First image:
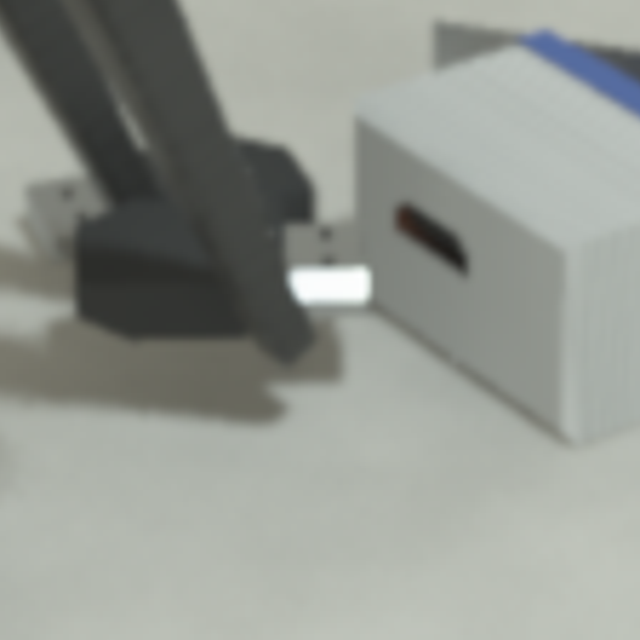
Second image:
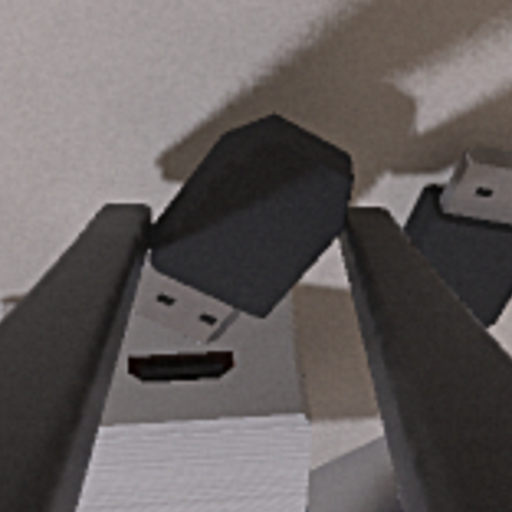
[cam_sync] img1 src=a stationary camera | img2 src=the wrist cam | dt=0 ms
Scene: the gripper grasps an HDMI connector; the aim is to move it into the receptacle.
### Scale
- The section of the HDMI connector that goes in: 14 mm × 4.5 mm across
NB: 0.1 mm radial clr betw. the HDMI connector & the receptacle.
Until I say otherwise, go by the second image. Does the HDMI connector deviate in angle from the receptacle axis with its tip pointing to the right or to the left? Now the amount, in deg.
left, 32.2°

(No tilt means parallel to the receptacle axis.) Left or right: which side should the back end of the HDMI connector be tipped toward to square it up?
Left

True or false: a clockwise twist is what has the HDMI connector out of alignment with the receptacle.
True

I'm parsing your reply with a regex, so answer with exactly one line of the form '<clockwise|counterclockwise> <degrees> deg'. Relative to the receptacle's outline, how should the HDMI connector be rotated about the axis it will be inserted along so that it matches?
counterclockwise 5.4 deg

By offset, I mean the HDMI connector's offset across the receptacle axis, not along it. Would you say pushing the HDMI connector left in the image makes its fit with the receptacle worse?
Yes

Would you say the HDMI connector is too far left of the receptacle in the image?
Yes
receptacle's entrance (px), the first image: (431, 236)
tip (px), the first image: (365, 264)
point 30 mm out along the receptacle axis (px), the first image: (206, 312)
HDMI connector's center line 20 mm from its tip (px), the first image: (184, 269)
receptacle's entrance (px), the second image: (181, 366)
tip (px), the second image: (170, 317)
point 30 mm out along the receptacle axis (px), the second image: (175, 198)
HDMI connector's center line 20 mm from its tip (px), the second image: (255, 215)
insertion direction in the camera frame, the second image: [-0.02, 0.78, 0.62]
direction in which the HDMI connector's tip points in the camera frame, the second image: [-0.55, 0.69, 0.47]
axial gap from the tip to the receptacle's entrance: 9.8 mm
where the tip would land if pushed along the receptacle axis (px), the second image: (172, 367)
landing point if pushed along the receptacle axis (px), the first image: (438, 239)
